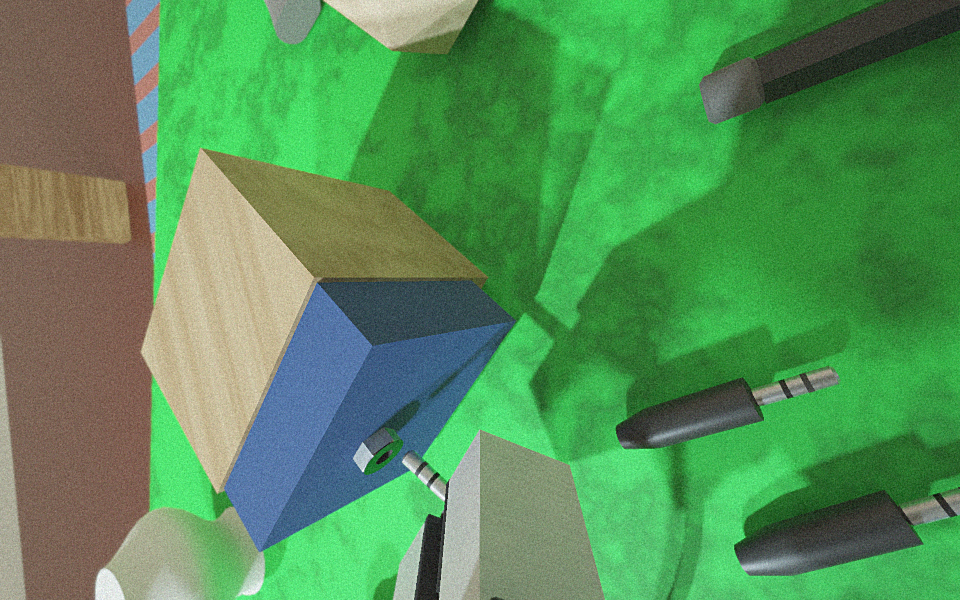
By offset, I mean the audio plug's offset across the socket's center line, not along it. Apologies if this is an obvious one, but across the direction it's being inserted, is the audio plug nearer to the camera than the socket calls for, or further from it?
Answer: further
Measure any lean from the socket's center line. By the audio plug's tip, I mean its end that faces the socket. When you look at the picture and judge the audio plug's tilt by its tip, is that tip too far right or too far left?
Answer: The tip is too far left.
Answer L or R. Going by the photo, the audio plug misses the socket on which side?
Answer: R
